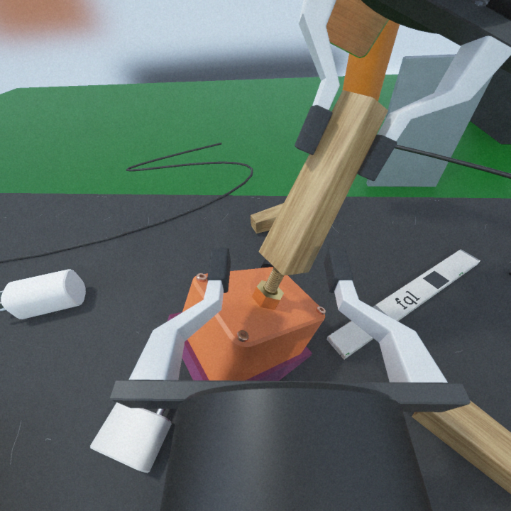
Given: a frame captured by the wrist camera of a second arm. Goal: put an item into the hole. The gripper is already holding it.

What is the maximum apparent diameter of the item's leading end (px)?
13 px
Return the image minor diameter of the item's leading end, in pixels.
7 px
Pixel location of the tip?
x=270, y=288
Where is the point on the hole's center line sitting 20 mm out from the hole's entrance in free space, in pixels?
x=284, y=263
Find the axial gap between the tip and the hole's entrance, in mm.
0 mm
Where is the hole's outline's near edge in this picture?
x=268, y=293
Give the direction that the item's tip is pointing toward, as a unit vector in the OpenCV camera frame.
[-0.36, 0.82, 0.45]
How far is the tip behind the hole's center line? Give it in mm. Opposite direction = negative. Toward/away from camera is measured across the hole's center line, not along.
0
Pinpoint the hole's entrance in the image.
x=270, y=289
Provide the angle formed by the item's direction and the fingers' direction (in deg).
0 degrees
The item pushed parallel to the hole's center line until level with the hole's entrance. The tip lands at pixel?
x=269, y=289
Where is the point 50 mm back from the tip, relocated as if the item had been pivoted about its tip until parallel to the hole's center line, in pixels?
x=307, y=214
